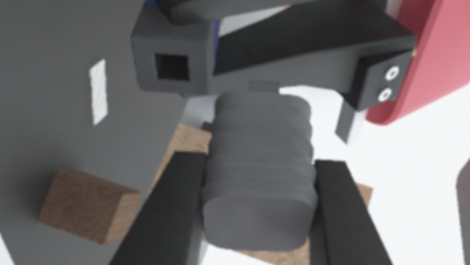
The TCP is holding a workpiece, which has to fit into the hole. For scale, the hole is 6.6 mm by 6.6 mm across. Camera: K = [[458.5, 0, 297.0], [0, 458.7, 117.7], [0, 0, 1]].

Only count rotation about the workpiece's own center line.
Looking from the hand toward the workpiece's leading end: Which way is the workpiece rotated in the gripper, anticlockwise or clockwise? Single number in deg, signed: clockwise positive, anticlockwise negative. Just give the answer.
0.0
